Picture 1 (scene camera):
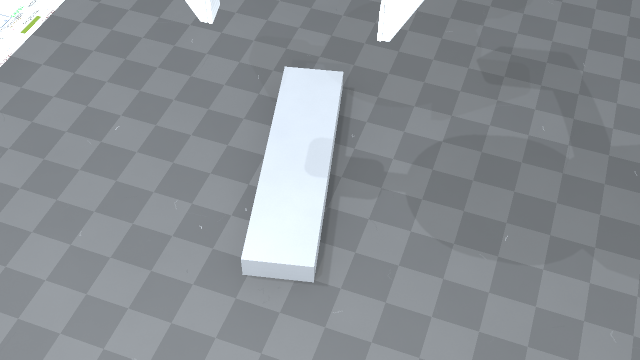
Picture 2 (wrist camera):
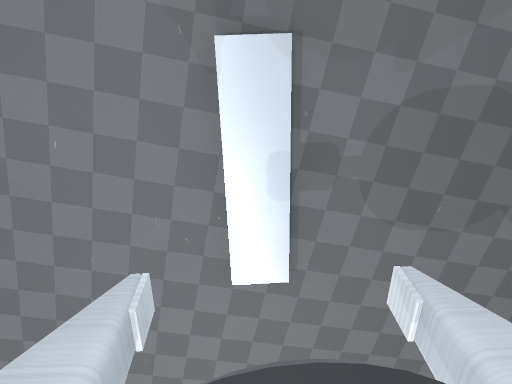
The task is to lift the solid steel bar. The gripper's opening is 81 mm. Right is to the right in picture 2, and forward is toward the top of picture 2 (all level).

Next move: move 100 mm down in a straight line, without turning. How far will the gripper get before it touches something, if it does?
All the way
